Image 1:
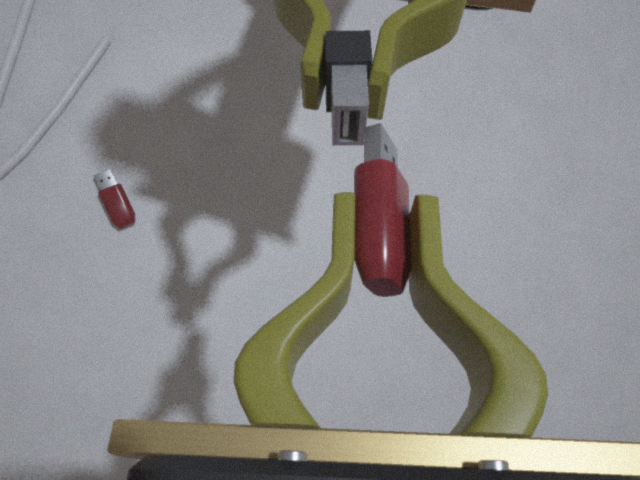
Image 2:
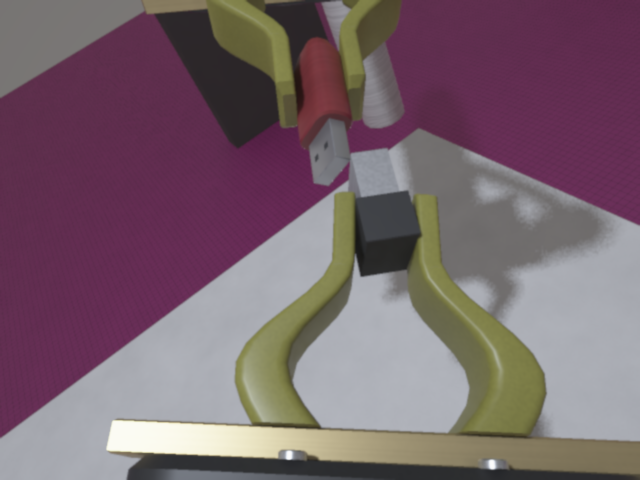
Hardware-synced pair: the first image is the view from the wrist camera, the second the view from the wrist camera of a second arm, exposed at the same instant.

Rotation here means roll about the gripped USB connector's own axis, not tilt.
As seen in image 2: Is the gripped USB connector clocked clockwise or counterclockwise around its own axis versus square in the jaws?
Clockwise
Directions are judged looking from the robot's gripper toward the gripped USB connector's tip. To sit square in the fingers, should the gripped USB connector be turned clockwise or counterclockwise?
Clockwise
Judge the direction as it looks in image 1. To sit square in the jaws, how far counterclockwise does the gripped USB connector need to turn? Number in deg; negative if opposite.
-27
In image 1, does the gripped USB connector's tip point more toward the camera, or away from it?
Away
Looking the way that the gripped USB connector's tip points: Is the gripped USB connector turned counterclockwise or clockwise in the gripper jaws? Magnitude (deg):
Counterclockwise, 27°
